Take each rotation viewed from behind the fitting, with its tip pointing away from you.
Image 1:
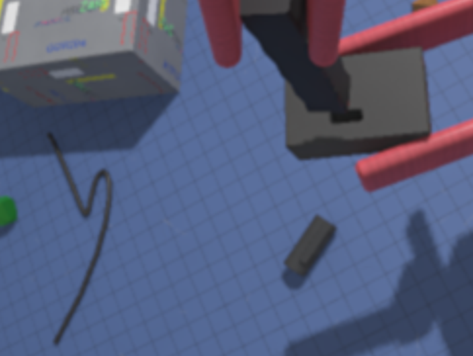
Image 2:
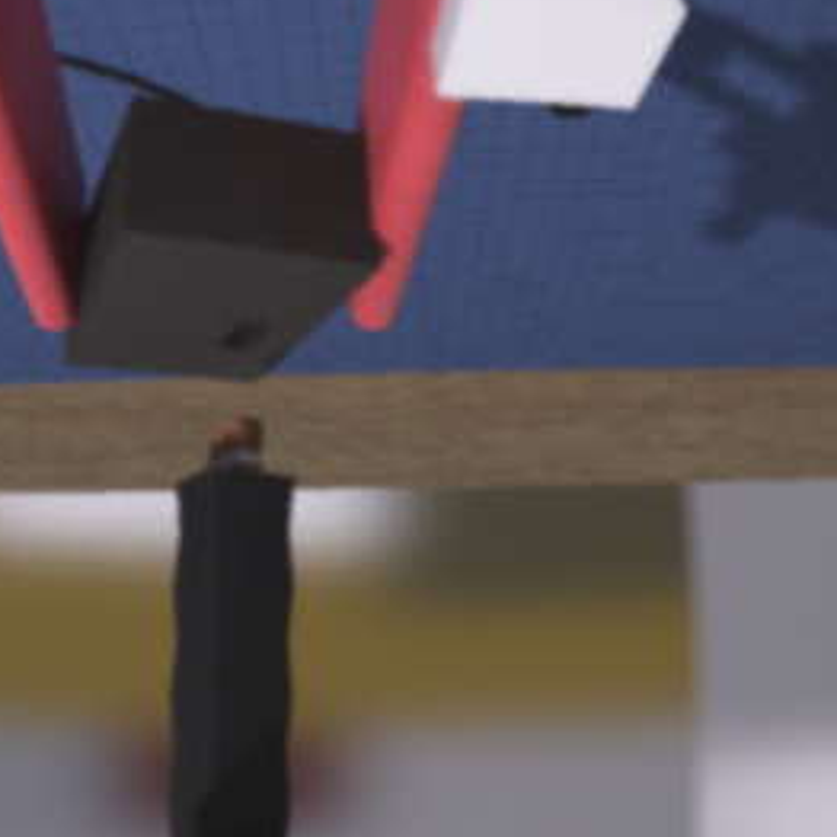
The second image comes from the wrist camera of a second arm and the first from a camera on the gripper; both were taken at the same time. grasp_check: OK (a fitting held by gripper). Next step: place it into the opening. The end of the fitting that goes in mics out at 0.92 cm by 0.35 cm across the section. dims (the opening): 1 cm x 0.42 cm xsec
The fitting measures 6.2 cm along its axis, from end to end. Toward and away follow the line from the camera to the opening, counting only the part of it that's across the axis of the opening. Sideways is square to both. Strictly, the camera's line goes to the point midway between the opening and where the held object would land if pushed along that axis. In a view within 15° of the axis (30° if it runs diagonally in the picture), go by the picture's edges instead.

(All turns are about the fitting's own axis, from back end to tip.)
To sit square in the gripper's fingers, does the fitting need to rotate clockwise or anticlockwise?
Anticlockwise
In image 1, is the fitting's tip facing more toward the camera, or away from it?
Away
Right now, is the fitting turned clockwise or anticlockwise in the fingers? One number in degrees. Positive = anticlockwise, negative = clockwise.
-8
